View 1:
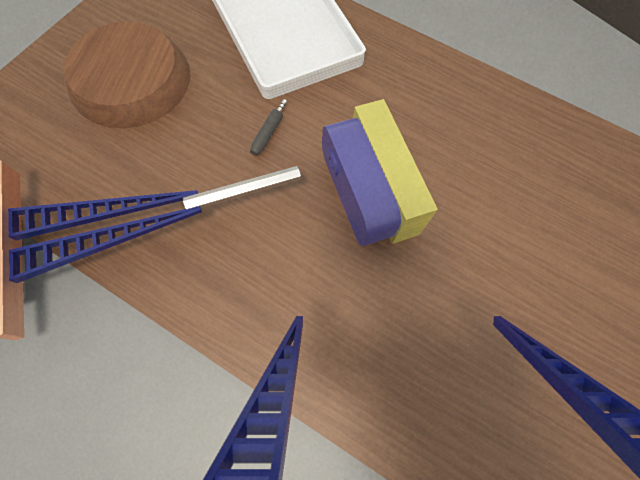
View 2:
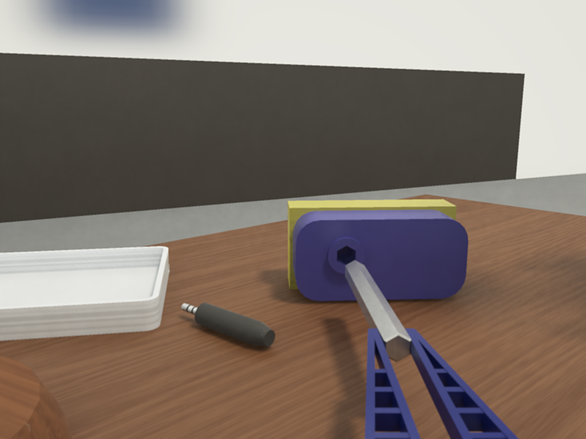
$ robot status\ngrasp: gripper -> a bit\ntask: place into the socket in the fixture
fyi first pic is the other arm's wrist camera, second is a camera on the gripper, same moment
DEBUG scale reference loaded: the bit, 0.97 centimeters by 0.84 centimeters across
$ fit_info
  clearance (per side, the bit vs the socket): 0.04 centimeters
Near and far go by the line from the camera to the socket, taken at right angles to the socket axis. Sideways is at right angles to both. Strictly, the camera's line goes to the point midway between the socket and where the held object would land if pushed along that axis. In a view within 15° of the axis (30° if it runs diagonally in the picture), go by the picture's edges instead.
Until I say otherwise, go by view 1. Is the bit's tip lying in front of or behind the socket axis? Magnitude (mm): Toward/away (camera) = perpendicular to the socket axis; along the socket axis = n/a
0.0 mm
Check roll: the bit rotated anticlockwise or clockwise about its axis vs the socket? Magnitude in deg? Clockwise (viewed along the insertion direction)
0°
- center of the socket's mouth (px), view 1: (331, 163)
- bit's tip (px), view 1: (299, 172)
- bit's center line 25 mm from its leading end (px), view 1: (264, 182)
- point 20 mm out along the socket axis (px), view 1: (304, 171)
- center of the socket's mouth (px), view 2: (346, 256)
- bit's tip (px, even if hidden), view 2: (354, 270)
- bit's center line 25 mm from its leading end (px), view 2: (364, 288)
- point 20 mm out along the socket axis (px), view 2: (353, 268)
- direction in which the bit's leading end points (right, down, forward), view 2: [-0.05, -0.20, 0.98]
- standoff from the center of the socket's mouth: 23.2 mm
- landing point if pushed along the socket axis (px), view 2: (346, 256)
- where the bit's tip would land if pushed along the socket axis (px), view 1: (331, 163)
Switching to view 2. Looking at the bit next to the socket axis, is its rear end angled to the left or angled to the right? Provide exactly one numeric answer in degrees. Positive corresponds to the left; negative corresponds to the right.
0
